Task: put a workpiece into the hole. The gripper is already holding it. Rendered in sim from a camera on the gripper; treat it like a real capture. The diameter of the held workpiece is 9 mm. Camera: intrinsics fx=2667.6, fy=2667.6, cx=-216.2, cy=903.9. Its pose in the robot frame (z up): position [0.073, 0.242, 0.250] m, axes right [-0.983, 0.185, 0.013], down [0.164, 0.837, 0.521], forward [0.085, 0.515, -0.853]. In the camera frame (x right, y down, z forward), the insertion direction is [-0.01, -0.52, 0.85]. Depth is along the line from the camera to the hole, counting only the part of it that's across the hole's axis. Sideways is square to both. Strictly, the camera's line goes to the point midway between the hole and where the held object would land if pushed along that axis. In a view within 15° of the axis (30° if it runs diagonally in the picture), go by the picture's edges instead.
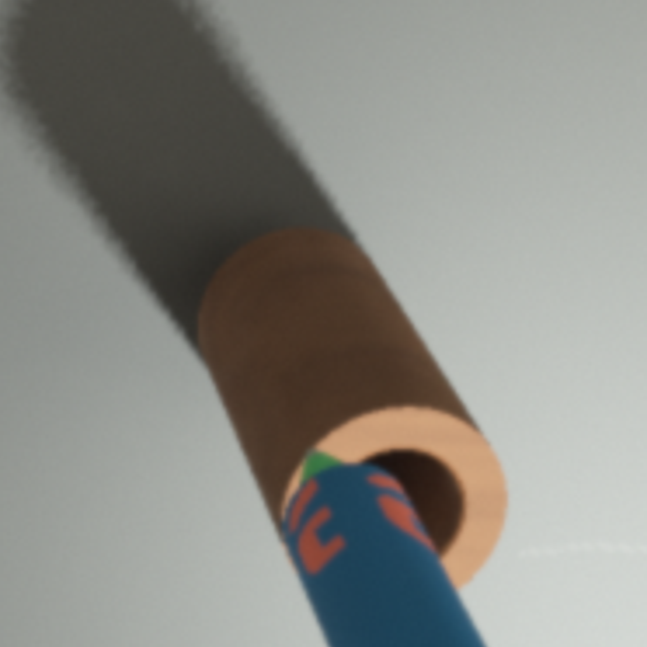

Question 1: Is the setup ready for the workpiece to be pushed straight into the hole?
No. Shift the workpiece 3.5 mm to the right and 14.9 mm away from the viewer. Then guide it straight in.
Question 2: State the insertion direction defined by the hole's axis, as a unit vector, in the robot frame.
[0.00, 0.00, -1.00]
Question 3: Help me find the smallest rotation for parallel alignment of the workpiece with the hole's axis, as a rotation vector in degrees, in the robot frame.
[0, 0, 0]
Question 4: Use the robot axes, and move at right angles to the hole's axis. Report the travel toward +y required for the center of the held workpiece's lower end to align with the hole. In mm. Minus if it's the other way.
+12.8
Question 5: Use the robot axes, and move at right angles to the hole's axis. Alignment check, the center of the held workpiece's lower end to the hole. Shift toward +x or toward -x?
-x
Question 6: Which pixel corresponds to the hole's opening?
(394, 514)
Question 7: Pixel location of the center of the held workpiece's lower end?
(312, 453)
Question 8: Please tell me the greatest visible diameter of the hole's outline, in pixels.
142 px
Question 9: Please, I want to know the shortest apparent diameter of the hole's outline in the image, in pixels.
121 px
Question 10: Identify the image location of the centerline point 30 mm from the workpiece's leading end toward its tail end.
(395, 626)
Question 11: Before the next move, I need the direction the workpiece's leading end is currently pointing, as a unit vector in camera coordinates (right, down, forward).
[-0.01, -0.52, 0.85]
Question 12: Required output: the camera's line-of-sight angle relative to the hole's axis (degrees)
27°
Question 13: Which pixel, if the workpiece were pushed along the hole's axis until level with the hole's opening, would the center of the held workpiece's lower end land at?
(279, 386)
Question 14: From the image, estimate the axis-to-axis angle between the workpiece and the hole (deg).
0°
